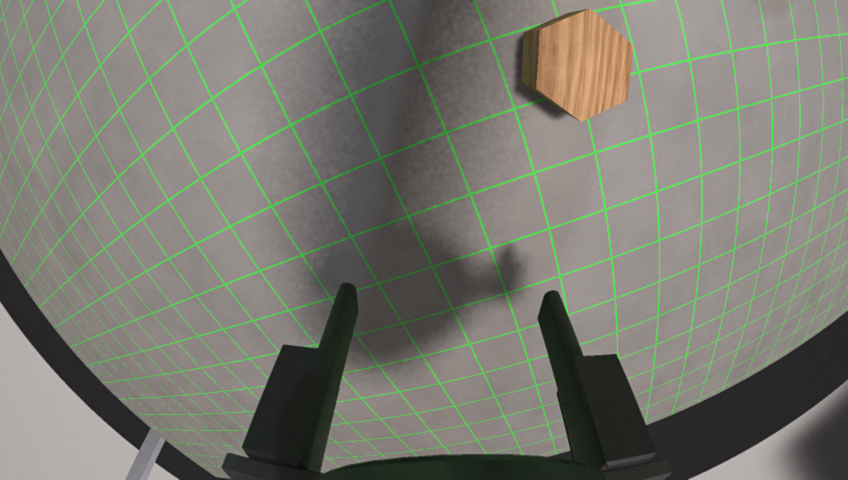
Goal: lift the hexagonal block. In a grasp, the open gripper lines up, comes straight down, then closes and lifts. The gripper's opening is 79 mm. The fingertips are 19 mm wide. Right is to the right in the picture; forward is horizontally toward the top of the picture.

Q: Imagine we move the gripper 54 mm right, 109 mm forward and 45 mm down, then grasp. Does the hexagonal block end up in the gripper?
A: Yes.

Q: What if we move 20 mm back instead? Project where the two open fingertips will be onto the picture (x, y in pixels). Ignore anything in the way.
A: (362, 332) and (531, 338)

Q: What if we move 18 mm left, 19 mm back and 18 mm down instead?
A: (334, 303) and (490, 311)

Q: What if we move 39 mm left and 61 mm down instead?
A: (312, 229) and (448, 235)

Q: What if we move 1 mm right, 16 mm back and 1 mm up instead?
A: (364, 328) and (536, 333)

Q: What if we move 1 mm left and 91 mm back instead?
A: (374, 414) and (505, 418)

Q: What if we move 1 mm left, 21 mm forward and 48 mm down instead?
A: (370, 207) and (523, 214)

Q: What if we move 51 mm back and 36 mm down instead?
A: (378, 326) and (510, 331)
